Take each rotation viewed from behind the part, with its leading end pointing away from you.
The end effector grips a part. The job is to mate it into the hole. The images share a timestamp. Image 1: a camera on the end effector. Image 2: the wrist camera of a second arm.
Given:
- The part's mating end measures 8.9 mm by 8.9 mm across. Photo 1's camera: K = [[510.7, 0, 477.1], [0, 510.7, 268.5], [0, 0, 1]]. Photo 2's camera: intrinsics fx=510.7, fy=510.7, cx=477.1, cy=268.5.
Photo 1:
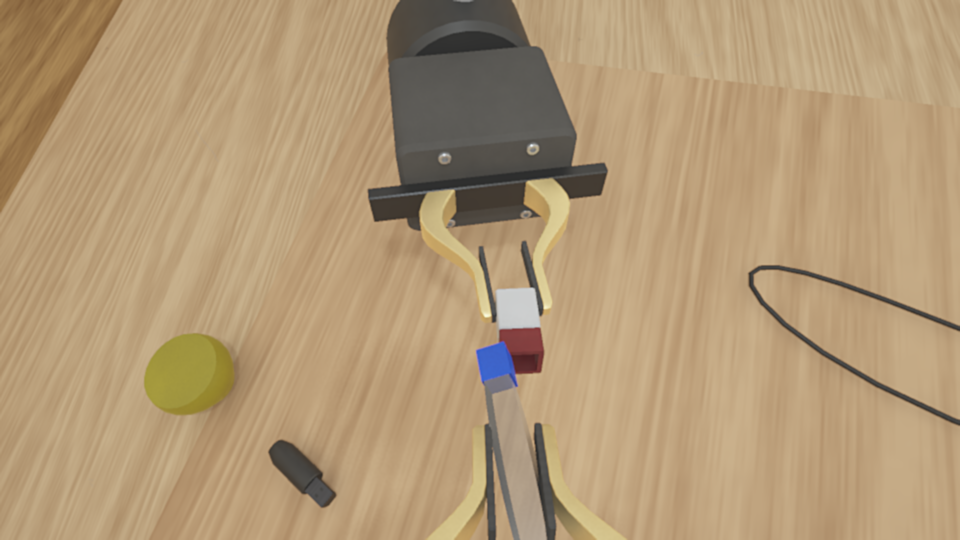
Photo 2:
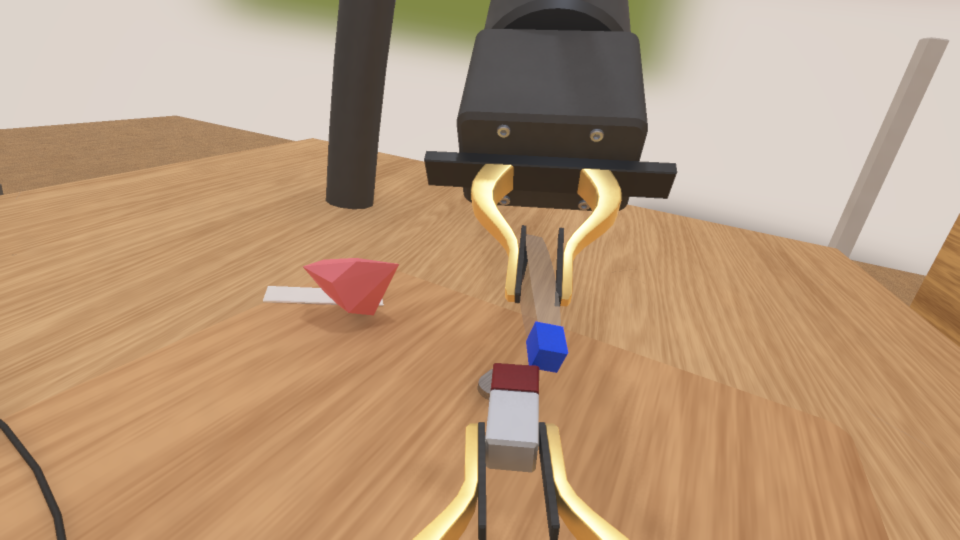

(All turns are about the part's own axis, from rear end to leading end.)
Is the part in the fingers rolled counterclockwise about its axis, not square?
Yes
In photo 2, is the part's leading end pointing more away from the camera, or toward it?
Toward
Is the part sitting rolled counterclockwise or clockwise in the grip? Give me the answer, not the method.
Counterclockwise
